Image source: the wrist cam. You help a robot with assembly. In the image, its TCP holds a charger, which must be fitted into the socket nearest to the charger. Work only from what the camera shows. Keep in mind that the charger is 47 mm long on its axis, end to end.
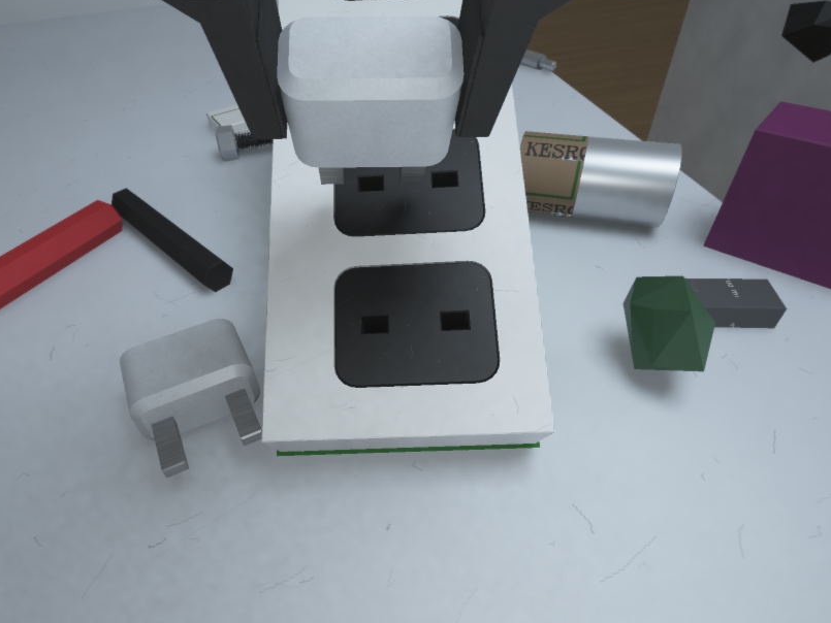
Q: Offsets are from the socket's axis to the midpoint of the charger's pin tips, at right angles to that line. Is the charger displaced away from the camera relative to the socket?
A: No
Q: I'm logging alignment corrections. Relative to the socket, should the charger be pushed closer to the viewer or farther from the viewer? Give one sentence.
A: It should be pushed farther from the viewer.
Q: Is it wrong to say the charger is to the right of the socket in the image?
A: Yes
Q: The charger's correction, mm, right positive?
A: 10 mm
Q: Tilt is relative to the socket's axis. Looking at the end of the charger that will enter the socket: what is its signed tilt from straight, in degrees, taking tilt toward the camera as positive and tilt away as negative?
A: -3°
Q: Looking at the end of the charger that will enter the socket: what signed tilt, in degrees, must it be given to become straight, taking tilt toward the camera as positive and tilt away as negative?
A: 3°
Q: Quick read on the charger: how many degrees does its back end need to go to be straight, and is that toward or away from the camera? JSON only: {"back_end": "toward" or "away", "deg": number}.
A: {"back_end": "away", "deg": 3}
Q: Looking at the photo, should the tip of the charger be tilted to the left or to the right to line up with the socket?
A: To the right.
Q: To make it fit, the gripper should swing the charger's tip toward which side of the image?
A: Right
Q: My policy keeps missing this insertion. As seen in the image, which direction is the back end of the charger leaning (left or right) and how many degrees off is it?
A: Right, 3 degrees
